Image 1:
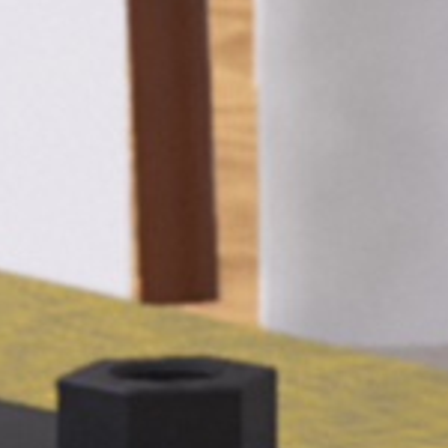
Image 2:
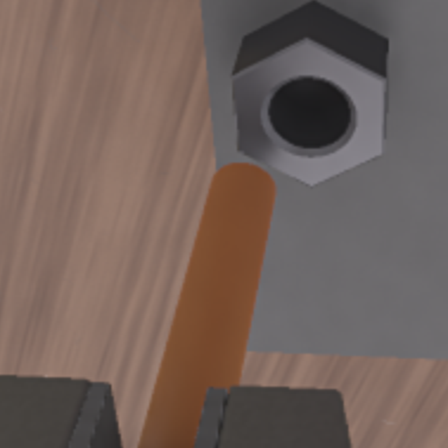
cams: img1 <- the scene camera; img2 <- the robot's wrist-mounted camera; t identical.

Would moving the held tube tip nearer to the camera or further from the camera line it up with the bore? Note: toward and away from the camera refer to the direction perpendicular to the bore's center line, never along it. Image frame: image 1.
Nearer
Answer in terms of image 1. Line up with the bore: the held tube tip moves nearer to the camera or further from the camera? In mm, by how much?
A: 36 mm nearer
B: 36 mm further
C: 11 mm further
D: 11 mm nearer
D
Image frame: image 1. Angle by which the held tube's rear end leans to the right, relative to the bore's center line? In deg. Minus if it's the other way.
-1
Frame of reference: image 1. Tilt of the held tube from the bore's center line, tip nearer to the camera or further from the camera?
Nearer
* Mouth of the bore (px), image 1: [166, 371]
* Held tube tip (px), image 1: [179, 301]
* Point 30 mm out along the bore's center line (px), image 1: [161, 75]
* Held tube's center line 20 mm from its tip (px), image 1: [172, 112]
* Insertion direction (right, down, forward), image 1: [0.04, 0.99, 0.13]
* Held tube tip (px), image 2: [243, 188]
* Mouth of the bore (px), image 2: [308, 117]
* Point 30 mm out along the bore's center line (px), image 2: [284, 265]
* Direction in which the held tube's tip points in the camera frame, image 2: [0.10, -0.58, 0.81]
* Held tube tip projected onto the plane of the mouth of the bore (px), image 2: [249, 164]
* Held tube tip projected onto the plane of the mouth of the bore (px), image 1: [180, 353]
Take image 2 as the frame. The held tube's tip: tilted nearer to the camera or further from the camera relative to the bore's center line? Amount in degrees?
3° nearer
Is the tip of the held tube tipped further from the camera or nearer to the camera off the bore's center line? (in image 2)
Nearer
